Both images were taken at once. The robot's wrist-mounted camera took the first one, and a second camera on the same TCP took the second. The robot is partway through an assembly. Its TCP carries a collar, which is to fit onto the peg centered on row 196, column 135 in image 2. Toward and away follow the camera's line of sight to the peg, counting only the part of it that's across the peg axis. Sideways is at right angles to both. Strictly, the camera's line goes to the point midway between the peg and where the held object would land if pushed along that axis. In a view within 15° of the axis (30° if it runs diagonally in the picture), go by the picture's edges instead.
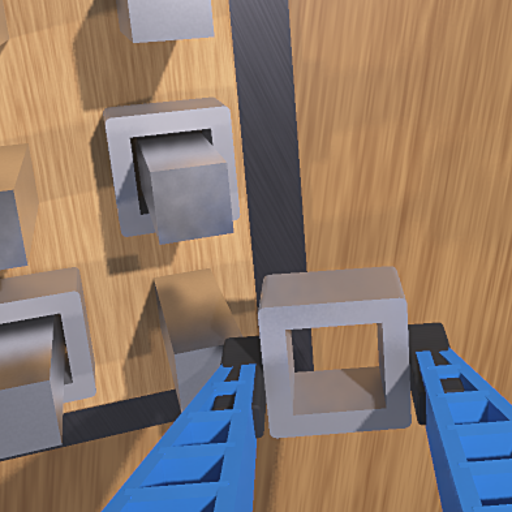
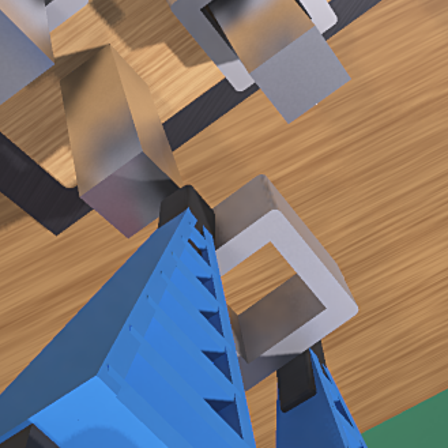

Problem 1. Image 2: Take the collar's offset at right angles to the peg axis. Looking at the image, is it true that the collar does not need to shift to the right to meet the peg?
Yes
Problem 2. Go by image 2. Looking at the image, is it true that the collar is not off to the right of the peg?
No
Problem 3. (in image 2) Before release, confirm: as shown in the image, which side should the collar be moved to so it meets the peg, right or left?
Left
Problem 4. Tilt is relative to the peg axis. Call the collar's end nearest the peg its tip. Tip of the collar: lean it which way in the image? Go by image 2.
Left
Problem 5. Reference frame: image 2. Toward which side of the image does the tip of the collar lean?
Right
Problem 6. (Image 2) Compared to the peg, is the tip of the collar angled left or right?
Right.
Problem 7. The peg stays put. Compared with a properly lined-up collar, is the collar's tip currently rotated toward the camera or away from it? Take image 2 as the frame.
The tip is rotated 16° away from the camera.
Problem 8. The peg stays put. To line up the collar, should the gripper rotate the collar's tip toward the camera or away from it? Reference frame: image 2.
Rotate the tip 16° toward the camera.
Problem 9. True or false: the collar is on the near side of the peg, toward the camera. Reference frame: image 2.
False
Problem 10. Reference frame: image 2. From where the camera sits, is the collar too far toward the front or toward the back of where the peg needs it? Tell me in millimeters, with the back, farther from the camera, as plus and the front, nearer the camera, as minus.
+26 mm
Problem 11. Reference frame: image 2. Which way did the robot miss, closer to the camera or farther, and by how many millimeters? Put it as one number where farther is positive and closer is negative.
+26 mm
